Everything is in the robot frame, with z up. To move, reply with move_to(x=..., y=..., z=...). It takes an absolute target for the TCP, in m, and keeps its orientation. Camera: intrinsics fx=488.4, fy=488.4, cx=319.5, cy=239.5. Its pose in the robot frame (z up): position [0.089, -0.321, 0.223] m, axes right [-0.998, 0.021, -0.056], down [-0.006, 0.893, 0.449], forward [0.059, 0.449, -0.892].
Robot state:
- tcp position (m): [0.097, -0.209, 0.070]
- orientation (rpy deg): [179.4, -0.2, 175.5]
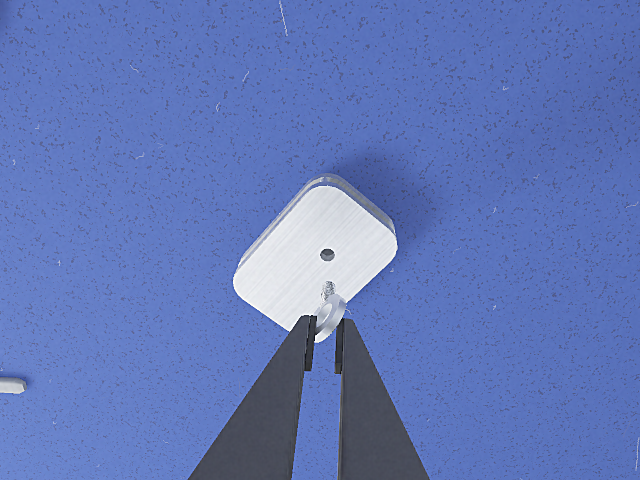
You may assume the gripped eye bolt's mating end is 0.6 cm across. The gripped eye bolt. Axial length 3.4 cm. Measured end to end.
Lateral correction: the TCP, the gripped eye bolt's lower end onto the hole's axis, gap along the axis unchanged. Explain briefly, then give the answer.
Now at [0.097, -0.209, 0.070]
Move by [0.002, -0.001, 0.000]
x: 0.097 + 0.002 = 0.099
y: -0.209 - 0.001 = -0.210
z: 0.070 + 0.000 = 0.070
Answer: move_to(x=0.099, y=-0.210, z=0.070)
